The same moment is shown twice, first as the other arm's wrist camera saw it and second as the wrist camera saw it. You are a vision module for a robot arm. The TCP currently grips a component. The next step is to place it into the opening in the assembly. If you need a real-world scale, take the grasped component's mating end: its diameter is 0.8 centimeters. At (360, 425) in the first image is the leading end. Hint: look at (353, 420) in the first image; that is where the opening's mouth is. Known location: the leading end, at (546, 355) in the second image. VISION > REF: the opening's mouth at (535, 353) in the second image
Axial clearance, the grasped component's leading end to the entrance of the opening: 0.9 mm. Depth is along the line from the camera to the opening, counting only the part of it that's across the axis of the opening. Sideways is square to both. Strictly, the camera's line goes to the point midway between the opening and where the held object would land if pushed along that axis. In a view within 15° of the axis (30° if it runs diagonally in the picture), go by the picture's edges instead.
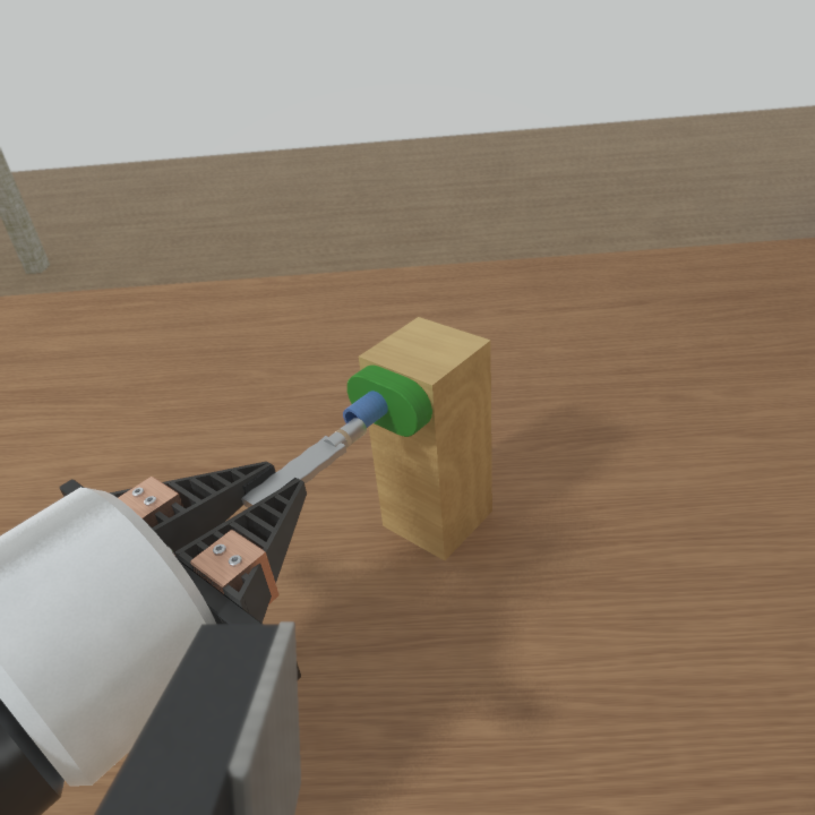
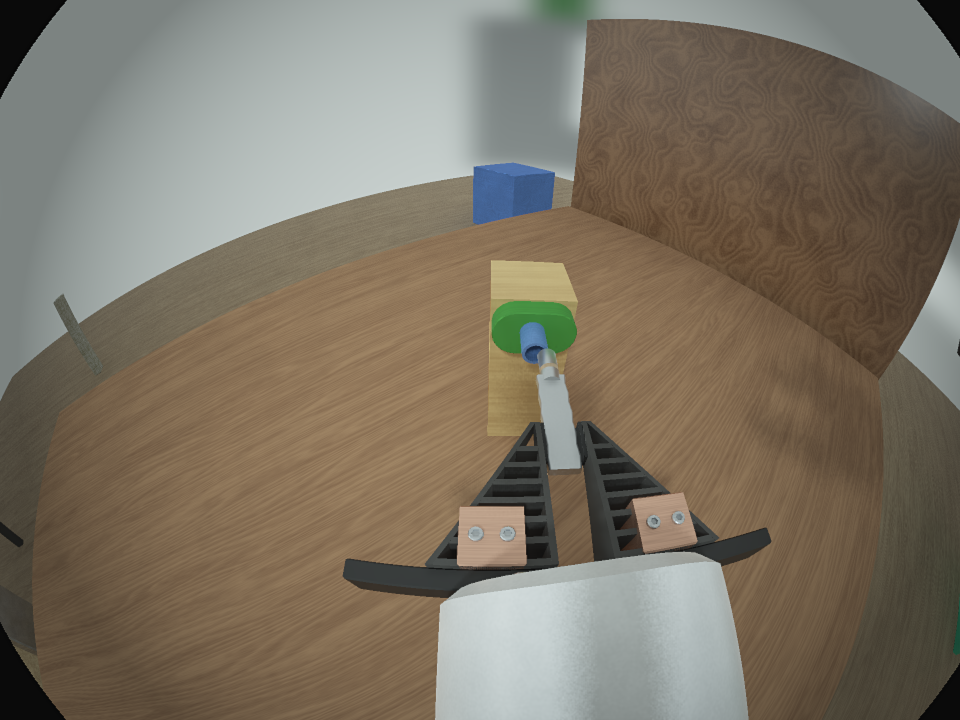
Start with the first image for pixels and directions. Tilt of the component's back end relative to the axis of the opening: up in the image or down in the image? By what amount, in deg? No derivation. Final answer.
0°
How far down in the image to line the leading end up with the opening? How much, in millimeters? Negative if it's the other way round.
-3
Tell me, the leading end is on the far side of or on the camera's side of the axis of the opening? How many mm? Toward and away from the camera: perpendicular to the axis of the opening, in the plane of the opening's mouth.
3 mm to the camera's side
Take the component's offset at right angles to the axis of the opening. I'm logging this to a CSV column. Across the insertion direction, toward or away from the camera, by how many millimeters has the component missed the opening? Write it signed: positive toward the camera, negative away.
3
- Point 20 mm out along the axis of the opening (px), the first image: (319, 446)
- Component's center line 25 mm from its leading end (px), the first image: (317, 458)
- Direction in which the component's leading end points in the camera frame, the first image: [0.64, -0.49, 0.59]
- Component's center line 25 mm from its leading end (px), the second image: (553, 397)
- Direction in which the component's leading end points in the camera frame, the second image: [0.00, -0.66, 0.75]
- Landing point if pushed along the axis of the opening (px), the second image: (546, 353)
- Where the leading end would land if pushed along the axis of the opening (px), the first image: (361, 424)
